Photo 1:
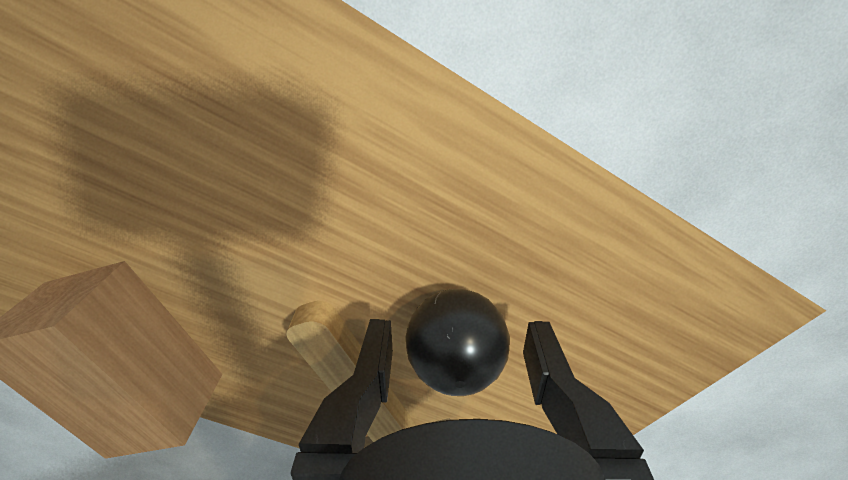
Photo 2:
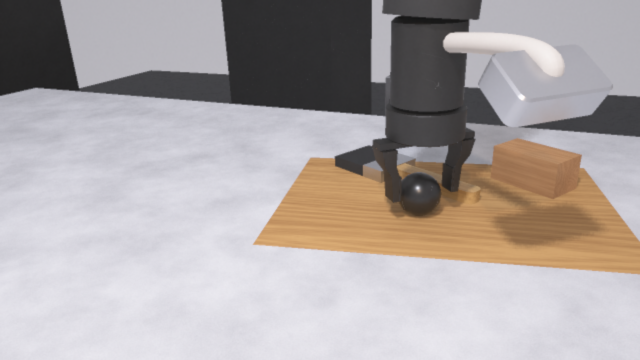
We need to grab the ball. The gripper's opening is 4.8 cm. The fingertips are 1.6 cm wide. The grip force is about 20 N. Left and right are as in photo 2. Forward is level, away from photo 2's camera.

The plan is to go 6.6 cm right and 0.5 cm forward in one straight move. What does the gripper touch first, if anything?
The ball
